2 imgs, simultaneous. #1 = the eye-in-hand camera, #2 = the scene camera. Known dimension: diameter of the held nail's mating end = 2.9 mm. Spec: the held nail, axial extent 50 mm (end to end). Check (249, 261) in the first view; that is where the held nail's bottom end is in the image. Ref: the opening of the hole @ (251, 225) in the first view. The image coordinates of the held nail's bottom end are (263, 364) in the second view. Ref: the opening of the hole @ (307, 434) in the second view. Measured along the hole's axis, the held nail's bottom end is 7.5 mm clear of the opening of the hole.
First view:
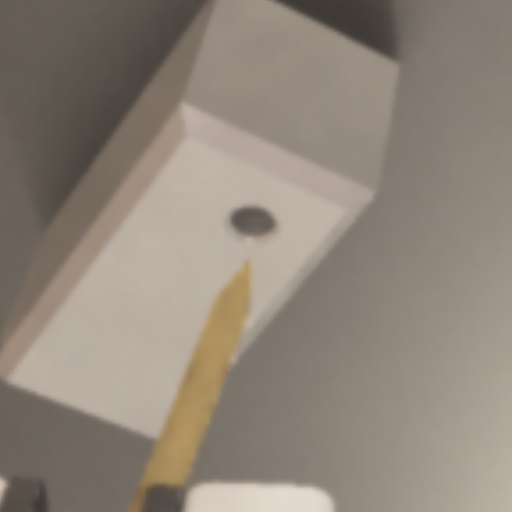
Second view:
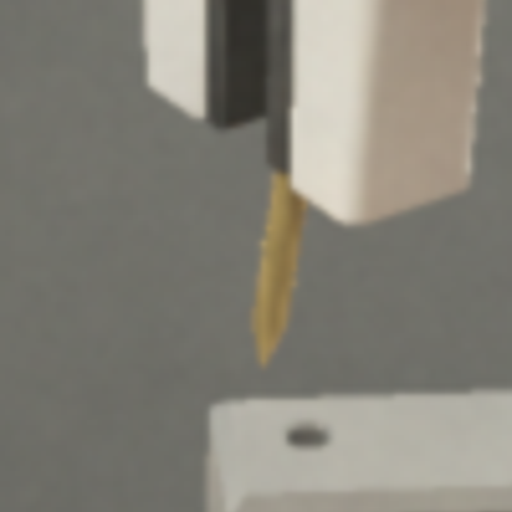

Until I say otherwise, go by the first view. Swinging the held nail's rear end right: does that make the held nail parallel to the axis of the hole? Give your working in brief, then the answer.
Tip at (249, 261)
10 mm back along its center line: (209, 365)
If it were straight, that would be at (224, 360)
The difference has a component of 13.6 px left
At about 13.75 px/mm, that's 13.6 / 13.75 = 1.0 mm
Its rear end leans asin(1.0 / 10) = 6° that way, so its tip points right
Final answer: yes
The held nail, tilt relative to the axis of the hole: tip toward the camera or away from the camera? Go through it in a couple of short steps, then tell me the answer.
If it were straight, the held nail would be seen about 48° from end-on
It's seen about 53° from end-on
Its rear end leans 53 - 48 = 5° away from the camera, so its tip points toward the camera
Final answer: toward
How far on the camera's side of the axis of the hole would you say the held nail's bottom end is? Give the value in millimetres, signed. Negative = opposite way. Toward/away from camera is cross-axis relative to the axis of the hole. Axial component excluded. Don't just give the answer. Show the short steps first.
The first view: tip at (249, 261), hole at (251, 225)
The second view: tip at (263, 364), hole at (307, 434)
Let g be the gap along the axis, d the offset away from the first view's camera, and s the offset to the right in the first view
s ≈ 0.5 mm
In the first view it looks 2.7 mm out along the axis: 0.73 g + 0.69 d = 2.7
In the second view it looks -3.8 mm across the axis (right is positive): 0.91 d - 0.41 s = -3.8
Solving: g = 7.4 mm, d = -4.0 mm
Final answer: 4.0
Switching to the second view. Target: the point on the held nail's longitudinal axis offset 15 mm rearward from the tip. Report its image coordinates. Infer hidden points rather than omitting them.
(286, 216)
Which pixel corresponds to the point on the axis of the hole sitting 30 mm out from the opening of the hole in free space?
(313, 125)
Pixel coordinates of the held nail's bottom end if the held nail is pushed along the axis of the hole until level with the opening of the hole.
(262, 440)
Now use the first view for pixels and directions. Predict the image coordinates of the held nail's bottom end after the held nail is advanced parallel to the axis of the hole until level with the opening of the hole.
(266, 194)
